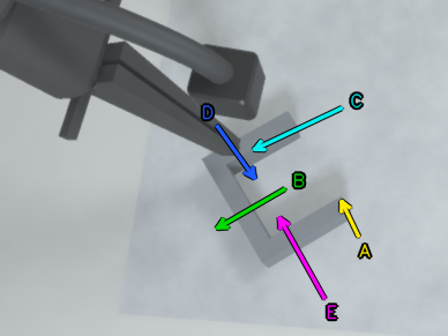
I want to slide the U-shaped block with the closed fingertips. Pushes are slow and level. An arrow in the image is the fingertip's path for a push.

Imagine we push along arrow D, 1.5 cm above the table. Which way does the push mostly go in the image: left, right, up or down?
down

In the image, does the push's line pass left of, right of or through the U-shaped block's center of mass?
Through it

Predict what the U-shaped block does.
It slides along with almost no turn.
